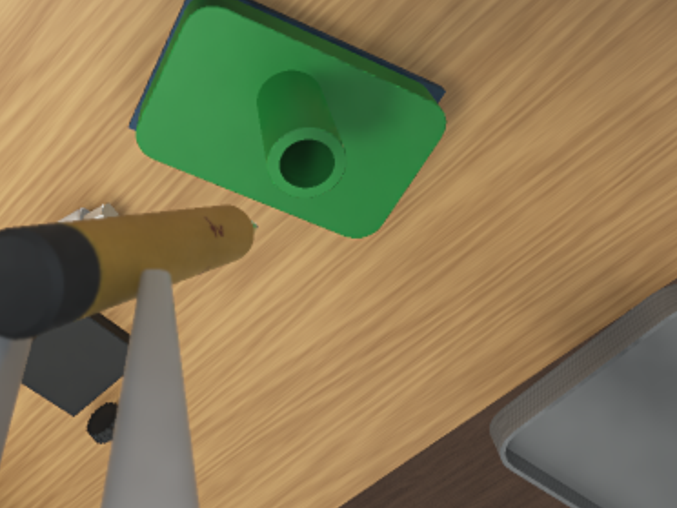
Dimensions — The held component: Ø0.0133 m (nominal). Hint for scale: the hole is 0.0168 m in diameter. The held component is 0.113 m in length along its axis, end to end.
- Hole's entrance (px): (306, 164)
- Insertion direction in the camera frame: [0.01, -0.44, 0.90]
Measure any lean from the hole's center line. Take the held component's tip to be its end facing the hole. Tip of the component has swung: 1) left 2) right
2
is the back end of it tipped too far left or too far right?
left
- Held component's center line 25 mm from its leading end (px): (228, 233)
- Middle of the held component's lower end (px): (255, 226)
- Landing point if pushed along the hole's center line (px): (249, 172)
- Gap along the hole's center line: 30.1 mm
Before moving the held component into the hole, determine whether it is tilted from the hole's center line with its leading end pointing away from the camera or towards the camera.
Away
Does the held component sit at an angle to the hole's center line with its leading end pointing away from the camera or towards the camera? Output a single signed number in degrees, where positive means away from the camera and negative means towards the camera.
32.4
